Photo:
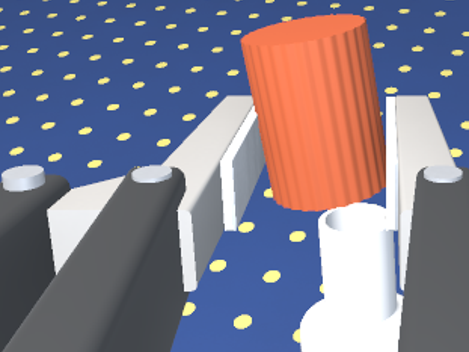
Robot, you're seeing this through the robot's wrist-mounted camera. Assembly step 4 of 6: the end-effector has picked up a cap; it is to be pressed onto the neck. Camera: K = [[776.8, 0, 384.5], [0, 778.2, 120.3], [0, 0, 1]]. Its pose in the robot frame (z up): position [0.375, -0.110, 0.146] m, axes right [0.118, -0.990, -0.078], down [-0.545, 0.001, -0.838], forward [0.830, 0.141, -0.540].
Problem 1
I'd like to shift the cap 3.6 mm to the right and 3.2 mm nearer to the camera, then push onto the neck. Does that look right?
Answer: Not yet. Swing the cap's back end 6° to the right, pivoting on its leading end. Then make that move, and guide it straight on.
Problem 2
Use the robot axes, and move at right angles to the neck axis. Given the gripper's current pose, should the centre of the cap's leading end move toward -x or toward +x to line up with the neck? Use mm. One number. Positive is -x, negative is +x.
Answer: 2.3
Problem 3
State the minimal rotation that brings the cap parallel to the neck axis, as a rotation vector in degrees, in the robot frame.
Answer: [6, 1, -1]
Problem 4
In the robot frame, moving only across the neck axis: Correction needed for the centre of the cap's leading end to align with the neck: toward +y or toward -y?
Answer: -y
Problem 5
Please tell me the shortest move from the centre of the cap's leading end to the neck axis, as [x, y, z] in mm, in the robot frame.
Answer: [-2.3, -4.2, 0.6]
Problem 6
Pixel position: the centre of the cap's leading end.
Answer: (331, 184)
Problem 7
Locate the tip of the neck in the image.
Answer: (355, 218)
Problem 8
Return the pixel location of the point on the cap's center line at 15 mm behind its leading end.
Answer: (316, 101)
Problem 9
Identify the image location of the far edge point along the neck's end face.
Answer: (353, 202)
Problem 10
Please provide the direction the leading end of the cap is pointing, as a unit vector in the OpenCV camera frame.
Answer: [0.15, 0.94, 0.31]
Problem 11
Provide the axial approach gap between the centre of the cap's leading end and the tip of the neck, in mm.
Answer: 5.1 mm
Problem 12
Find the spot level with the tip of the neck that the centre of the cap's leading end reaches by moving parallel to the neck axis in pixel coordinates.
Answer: (333, 212)
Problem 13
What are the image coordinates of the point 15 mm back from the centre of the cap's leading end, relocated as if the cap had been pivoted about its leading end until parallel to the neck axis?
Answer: (325, 100)
